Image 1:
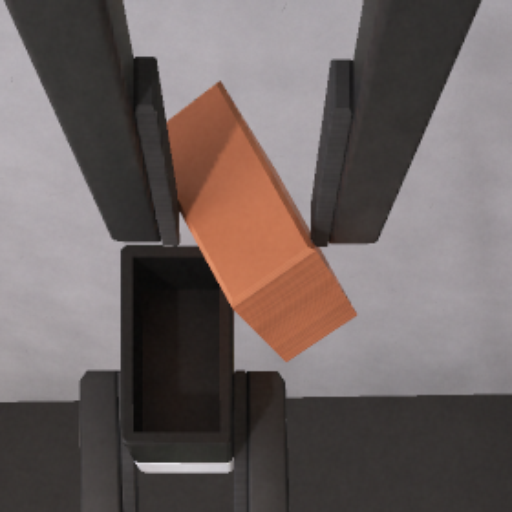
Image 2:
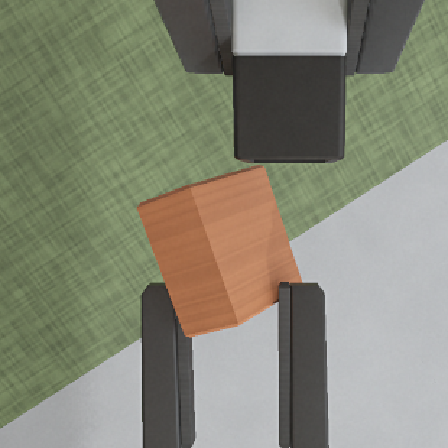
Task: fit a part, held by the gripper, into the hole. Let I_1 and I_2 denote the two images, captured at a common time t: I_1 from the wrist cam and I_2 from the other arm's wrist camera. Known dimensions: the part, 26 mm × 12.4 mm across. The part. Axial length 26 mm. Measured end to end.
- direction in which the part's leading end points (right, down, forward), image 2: [-0.32, -0.91, -0.25]

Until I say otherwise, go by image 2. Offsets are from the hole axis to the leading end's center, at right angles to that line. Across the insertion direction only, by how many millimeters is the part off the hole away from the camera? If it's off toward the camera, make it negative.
+11 mm

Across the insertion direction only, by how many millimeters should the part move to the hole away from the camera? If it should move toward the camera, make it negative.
-11 mm
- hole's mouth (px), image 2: [289, 161]
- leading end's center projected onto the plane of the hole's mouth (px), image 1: [281, 277]
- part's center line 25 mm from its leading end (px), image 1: [226, 194]
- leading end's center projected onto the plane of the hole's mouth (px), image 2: [201, 162]
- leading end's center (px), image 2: [202, 182]
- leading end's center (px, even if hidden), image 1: [282, 268]
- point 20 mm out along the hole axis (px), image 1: [165, 297]

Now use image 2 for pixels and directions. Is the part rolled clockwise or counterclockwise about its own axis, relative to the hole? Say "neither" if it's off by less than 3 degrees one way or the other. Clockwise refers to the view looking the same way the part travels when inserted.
counterclockwise

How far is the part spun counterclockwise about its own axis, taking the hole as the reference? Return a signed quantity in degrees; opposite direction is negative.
29

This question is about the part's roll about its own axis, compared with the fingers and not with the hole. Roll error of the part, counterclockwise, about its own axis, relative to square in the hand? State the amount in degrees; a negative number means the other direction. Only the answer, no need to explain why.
29
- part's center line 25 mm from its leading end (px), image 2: [246, 309]
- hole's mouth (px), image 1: [176, 344]
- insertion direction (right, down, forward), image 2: [0.00, -0.96, -0.27]
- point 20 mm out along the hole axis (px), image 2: [289, 278]
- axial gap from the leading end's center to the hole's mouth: 4 mm

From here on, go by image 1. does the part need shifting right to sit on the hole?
no

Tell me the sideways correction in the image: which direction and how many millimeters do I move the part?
Left, 17 mm
